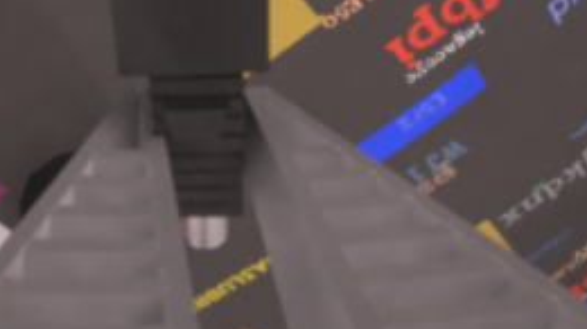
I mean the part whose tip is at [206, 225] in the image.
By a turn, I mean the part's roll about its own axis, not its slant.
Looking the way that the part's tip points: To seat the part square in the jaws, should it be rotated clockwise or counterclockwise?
counterclockwise
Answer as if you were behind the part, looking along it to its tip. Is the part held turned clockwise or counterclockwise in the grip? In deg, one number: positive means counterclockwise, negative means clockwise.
-7
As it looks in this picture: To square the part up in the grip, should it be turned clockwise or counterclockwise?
counterclockwise
